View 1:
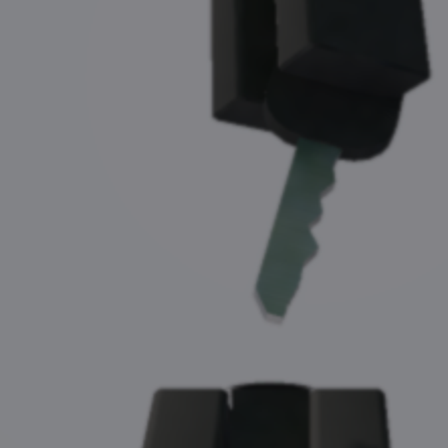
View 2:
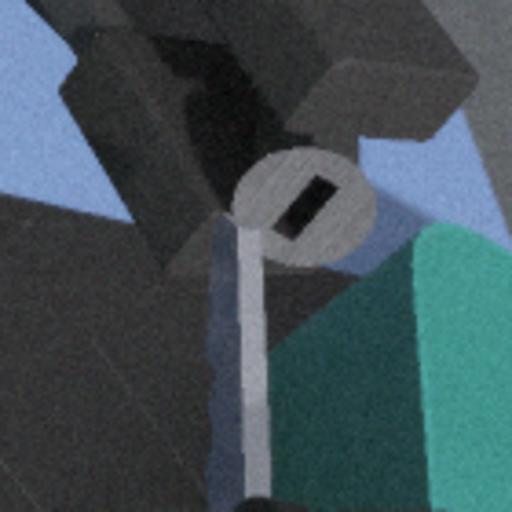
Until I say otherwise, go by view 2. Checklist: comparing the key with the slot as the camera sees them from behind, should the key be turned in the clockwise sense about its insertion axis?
Yes
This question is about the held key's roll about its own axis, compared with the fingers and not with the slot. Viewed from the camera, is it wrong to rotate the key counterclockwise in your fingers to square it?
No
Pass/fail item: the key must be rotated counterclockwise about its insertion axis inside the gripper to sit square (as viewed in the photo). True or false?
True
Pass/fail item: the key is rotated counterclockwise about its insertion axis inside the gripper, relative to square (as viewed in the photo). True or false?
False
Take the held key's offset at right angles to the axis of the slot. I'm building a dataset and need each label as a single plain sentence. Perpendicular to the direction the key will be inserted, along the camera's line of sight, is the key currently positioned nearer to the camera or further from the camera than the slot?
It is positioned nearer to the camera.
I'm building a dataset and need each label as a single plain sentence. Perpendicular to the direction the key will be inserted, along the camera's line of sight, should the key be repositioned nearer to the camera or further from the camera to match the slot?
It should be repositioned further from the camera.
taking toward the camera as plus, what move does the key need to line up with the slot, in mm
-3.5 mm
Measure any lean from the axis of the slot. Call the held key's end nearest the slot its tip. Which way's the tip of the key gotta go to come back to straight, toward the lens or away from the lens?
Away
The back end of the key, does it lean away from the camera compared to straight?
Yes
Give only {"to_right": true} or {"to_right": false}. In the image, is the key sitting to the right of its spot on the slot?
{"to_right": false}
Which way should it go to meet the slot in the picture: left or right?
Right
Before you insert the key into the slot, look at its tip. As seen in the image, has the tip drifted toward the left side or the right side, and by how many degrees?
The left side, 4 degrees
